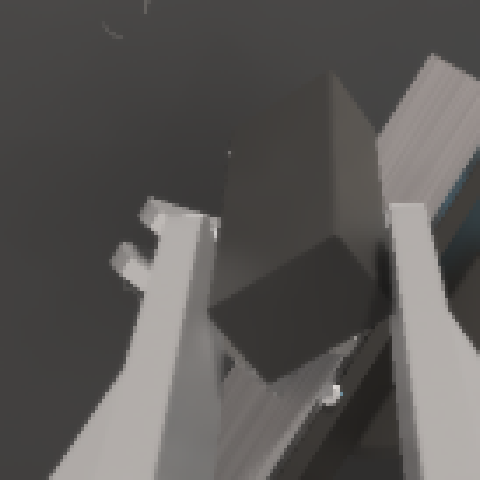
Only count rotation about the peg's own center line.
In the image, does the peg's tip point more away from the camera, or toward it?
away

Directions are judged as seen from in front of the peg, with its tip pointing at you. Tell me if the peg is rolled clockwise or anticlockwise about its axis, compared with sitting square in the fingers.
clockwise

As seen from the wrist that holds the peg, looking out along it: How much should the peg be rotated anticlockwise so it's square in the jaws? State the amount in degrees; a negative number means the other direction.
-31

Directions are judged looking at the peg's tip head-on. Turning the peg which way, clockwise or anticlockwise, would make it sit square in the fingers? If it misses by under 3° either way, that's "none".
anticlockwise

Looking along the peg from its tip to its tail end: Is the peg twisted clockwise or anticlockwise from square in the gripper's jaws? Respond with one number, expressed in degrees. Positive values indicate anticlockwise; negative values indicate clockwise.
-31
